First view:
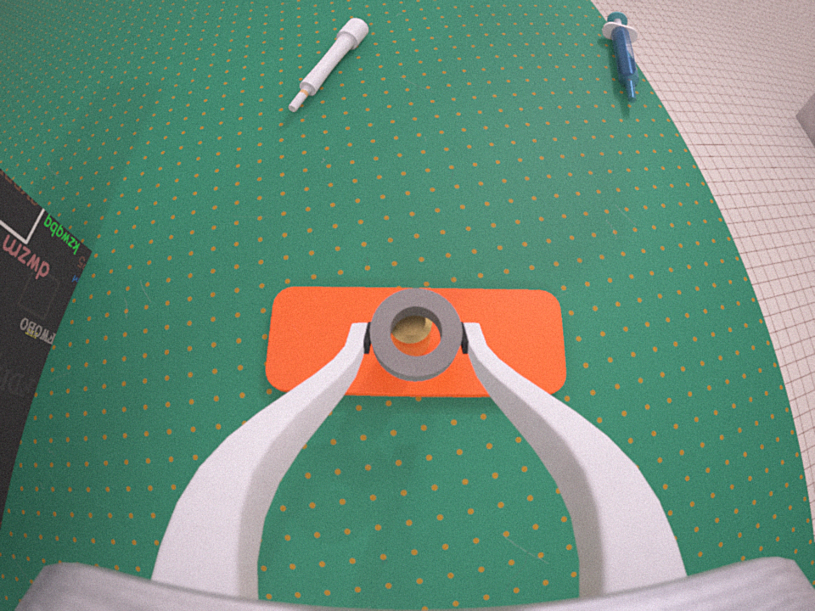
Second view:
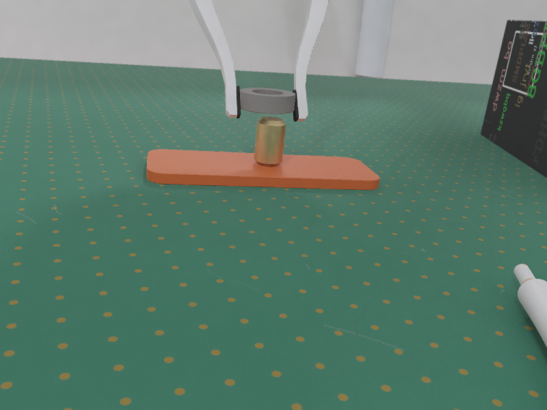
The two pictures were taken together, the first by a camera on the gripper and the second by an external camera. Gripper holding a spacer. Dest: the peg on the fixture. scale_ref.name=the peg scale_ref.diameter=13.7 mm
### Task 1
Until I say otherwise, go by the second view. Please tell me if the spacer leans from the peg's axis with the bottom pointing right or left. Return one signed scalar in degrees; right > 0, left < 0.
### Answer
1
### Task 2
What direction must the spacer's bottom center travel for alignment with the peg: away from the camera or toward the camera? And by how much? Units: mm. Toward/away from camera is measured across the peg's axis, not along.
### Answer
toward, 6.4 mm
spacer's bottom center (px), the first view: (415, 338)
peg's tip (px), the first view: (410, 320)
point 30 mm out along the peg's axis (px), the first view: (409, 281)
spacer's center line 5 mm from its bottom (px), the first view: (415, 333)
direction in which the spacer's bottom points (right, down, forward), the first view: [-0.01, 0.35, 0.94]
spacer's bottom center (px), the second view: (266, 108)
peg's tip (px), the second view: (272, 118)
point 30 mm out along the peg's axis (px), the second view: (278, 52)
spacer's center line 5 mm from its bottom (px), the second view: (267, 98)
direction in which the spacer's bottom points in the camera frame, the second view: [-0.07, 0.94, 0.34]
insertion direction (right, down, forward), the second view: [-0.10, 0.93, 0.34]
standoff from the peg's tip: 3.1 mm
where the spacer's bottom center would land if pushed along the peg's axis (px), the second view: (266, 115)
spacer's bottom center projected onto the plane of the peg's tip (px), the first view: (415, 341)
